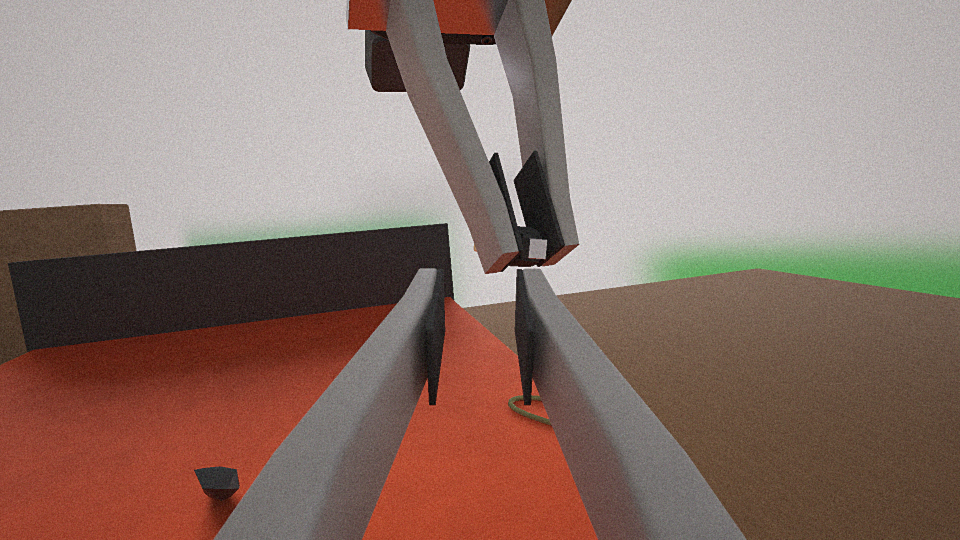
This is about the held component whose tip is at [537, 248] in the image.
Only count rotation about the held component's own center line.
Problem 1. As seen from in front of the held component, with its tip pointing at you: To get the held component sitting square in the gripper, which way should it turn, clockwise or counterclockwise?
Counterclockwise
